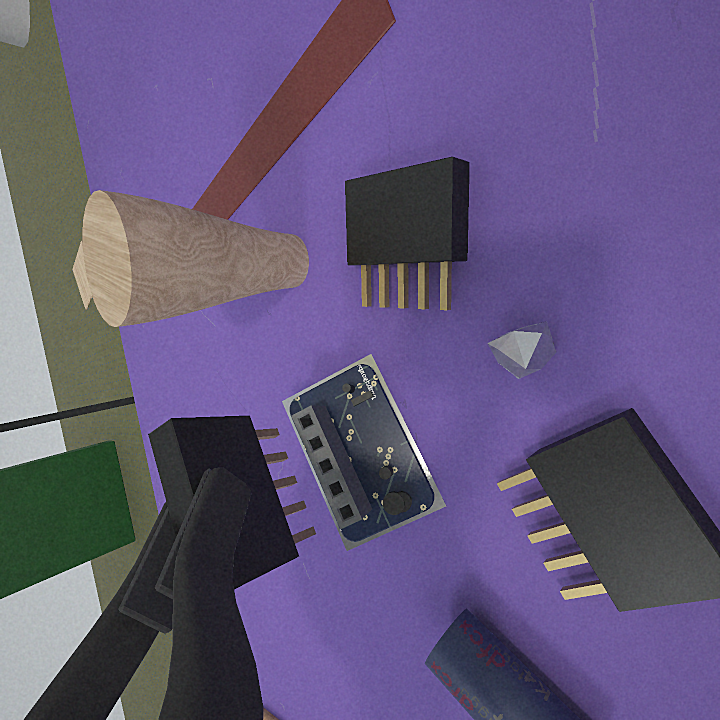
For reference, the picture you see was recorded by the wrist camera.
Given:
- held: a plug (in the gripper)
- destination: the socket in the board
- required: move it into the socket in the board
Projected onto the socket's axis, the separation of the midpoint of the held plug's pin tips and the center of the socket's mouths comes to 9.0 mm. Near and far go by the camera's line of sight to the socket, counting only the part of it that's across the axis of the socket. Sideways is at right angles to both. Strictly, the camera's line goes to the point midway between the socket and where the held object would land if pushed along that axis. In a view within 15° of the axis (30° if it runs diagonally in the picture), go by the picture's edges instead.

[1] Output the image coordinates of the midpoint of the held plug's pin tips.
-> (293, 480)

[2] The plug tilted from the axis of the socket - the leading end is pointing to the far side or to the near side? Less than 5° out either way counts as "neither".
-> Near side

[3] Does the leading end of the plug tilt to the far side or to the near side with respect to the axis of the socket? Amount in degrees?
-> 14° to the near side

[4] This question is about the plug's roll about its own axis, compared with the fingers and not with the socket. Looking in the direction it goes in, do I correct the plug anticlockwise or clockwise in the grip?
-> anticlockwise

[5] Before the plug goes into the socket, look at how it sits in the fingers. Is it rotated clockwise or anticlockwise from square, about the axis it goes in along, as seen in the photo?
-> It's rotated clockwise from square.

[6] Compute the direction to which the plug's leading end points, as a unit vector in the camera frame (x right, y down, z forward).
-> [0.48, 0.09, 0.87]

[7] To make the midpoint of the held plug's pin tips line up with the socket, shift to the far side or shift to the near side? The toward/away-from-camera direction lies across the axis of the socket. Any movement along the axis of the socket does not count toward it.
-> Near side

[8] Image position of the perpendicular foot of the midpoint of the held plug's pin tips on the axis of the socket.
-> (316, 469)

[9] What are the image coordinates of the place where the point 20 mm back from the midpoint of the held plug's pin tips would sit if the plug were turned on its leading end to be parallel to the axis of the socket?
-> (264, 491)

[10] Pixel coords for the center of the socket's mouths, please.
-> (325, 465)

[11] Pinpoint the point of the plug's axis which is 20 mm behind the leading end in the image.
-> (248, 491)

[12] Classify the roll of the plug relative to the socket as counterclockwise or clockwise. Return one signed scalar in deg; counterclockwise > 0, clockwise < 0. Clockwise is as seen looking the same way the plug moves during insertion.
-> 0

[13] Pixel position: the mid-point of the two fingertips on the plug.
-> (210, 492)
